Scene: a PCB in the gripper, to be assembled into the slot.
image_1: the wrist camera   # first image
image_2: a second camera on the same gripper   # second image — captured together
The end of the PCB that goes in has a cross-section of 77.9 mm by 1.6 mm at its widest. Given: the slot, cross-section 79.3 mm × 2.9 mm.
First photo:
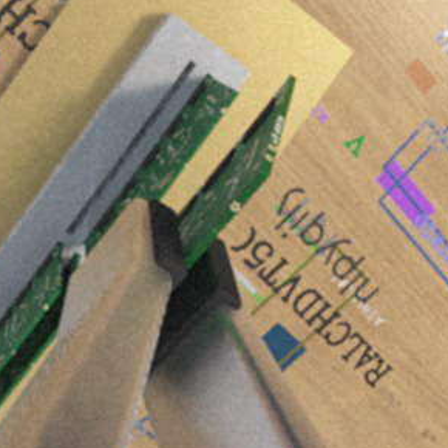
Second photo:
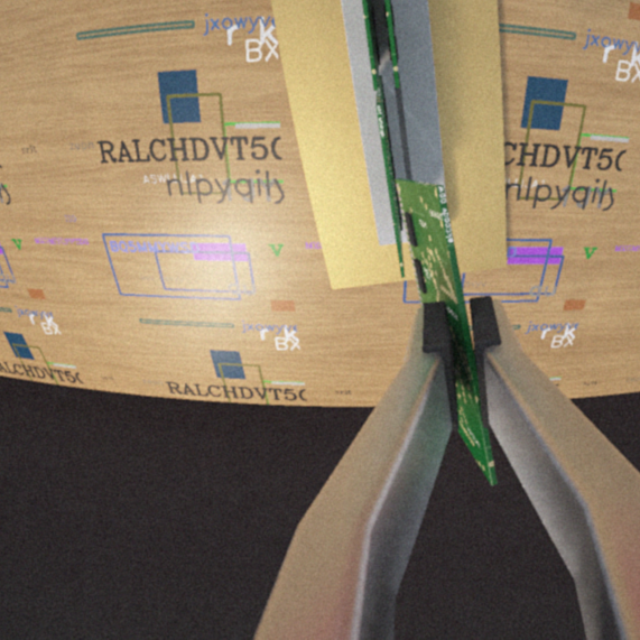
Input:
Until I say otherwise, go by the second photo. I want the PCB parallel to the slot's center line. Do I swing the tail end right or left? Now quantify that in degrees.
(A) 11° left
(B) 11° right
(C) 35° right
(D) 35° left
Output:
A
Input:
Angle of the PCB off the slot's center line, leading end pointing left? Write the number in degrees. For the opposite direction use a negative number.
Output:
+11
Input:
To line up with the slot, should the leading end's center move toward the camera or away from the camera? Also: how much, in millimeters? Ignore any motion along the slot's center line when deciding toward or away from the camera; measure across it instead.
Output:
Toward, 10.0 mm
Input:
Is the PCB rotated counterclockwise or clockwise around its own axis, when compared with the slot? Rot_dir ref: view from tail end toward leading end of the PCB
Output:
Counterclockwise
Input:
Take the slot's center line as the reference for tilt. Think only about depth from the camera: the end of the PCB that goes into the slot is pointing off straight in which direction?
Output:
Away from the camera
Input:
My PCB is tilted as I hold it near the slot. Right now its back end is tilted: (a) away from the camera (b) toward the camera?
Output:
b
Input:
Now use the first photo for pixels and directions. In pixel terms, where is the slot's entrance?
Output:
(129, 149)
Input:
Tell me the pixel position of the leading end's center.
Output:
(191, 202)
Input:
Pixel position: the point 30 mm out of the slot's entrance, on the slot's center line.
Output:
(137, 168)
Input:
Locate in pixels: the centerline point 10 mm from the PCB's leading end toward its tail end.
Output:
(181, 222)
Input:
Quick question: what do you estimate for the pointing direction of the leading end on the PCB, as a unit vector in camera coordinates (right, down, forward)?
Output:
[0.32, -0.34, 0.88]
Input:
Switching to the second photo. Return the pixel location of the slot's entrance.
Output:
(405, 153)
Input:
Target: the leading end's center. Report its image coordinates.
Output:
(421, 298)
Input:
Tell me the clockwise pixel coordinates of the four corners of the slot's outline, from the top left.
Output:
(392, 74), (399, 73), (417, 224), (411, 224)
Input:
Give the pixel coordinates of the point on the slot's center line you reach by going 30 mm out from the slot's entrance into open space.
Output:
(409, 180)
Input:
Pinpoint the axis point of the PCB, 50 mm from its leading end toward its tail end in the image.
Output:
(470, 353)
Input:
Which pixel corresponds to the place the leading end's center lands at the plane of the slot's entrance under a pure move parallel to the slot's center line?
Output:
(406, 172)
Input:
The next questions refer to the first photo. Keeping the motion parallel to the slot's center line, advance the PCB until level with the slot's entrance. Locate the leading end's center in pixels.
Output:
(147, 129)
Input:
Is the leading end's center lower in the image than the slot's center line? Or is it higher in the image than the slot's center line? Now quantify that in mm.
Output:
Higher, 7.7 mm
